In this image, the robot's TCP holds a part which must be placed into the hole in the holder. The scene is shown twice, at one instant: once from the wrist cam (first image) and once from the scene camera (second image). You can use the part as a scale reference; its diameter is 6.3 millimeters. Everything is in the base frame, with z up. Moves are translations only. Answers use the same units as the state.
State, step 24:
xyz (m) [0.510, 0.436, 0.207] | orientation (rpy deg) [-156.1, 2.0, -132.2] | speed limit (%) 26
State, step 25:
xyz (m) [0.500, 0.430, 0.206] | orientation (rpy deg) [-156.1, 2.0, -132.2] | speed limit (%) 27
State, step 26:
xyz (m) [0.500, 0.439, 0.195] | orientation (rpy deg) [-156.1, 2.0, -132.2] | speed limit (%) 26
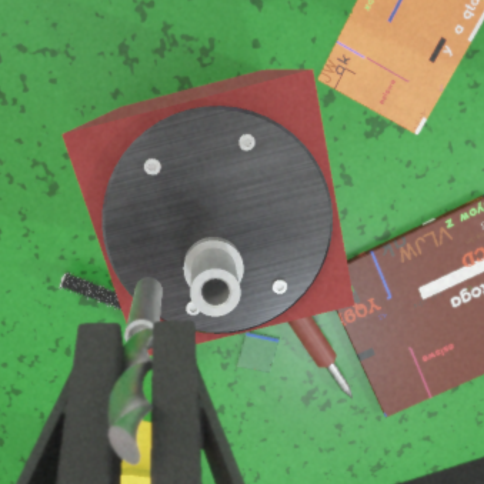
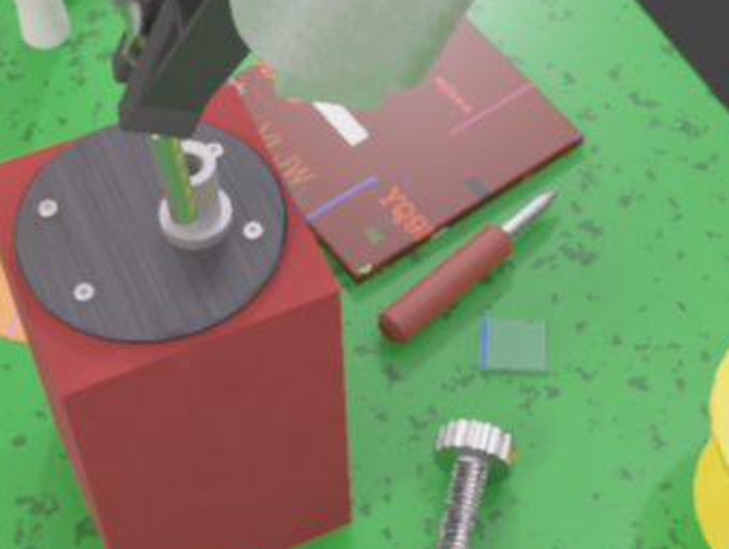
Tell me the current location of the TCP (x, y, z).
[0.500, 0.439, 0.195]
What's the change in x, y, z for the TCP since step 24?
[-0.010, 0.003, -0.012]
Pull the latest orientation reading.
[-156.1, 2.0, -132.2]
